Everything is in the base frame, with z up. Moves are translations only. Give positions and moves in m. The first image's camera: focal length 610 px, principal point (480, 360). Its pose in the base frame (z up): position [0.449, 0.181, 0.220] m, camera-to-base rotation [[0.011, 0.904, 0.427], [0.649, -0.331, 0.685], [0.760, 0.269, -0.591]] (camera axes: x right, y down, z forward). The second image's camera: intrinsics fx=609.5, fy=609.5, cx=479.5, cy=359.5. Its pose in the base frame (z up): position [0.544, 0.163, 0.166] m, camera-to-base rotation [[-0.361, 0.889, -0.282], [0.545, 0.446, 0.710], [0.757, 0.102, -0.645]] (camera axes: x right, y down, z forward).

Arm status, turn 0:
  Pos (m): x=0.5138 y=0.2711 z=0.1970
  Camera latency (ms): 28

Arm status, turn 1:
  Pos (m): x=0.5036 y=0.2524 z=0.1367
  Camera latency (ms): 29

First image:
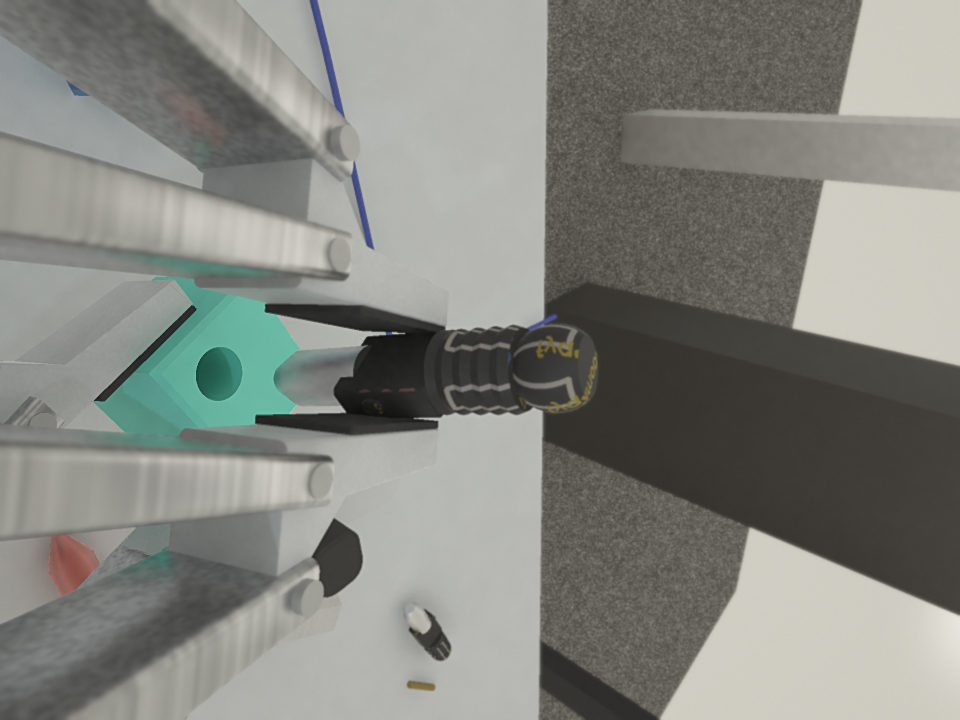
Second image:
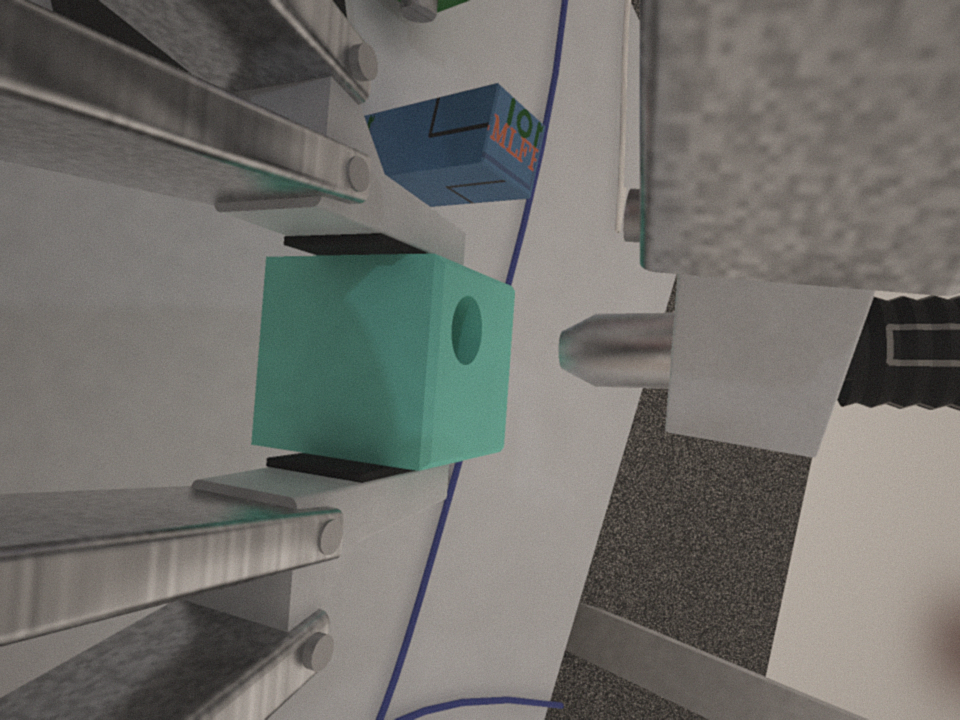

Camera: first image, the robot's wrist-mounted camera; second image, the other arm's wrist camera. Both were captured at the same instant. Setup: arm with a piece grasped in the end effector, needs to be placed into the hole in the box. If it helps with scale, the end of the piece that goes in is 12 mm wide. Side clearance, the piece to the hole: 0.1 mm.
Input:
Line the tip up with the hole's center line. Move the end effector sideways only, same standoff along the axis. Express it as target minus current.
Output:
x=-0.0014 y=-0.0029 z=0.0004
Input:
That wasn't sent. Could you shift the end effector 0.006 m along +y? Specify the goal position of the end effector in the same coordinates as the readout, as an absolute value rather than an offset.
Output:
x=0.5036 y=0.2584 z=0.1367
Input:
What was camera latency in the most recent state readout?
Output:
29 ms
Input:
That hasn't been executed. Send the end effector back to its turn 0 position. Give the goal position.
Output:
x=0.5138 y=0.2711 z=0.1970
